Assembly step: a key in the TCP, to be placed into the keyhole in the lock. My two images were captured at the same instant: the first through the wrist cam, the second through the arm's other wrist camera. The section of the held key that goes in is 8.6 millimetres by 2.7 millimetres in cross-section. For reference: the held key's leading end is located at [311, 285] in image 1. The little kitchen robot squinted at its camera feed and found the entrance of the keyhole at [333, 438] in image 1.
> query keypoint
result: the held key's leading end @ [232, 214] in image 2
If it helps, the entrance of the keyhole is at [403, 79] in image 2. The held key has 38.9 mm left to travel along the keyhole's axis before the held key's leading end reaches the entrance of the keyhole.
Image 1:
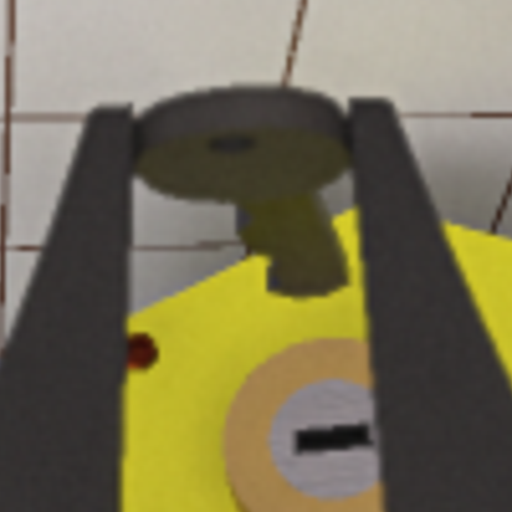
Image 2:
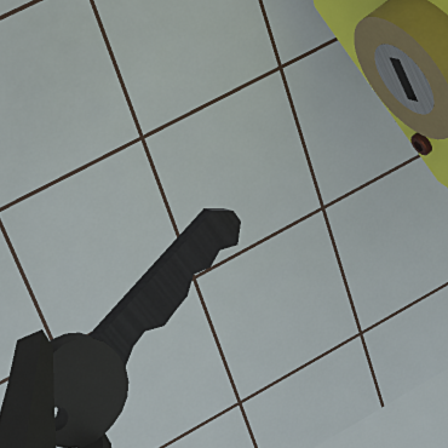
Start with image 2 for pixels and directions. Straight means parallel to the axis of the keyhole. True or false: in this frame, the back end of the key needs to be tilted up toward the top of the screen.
True
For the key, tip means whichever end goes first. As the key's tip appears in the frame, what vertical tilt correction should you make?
Tip tilted down
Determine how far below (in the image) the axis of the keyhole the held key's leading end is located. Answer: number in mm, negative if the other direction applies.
0.5
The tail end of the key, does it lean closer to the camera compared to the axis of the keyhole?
yes
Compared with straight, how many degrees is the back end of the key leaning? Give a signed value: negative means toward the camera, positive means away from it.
-5°
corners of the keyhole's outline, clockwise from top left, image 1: [293, 430], [370, 422], [373, 447], [295, 454]
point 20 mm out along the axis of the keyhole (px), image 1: [325, 364]
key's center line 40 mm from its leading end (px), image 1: [243, 148]
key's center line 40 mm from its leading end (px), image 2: [76, 388]
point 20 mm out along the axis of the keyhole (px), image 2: [315, 146]
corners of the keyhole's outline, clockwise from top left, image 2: [389, 56], [399, 59], [418, 101], [408, 99]
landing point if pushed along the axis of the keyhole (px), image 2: [405, 82]
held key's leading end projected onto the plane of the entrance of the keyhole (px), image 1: [327, 439]
